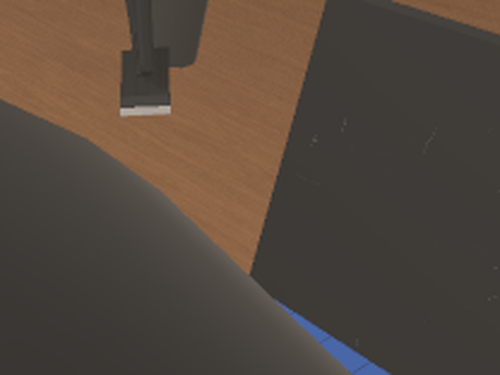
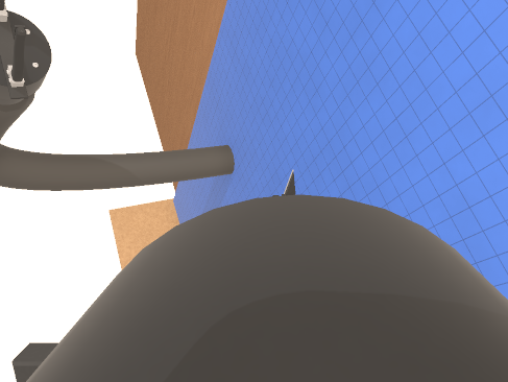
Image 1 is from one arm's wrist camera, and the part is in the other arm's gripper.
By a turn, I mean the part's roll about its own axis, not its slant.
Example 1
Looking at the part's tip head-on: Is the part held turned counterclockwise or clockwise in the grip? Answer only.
counterclockwise
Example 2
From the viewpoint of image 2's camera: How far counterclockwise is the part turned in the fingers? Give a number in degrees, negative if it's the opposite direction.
-19
